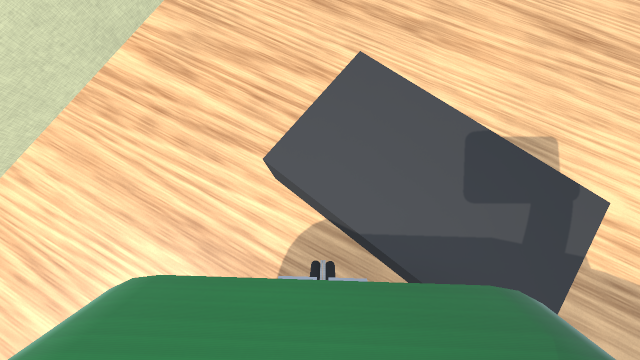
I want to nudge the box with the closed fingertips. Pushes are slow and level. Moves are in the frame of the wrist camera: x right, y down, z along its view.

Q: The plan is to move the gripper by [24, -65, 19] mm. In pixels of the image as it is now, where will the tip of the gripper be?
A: [365, 143]

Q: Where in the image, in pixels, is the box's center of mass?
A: [416, 189]

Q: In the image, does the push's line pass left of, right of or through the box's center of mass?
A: Left of it

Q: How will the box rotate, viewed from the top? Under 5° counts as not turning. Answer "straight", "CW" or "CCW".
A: CW

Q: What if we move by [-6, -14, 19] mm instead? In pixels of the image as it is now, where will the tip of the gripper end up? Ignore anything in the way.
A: [312, 238]
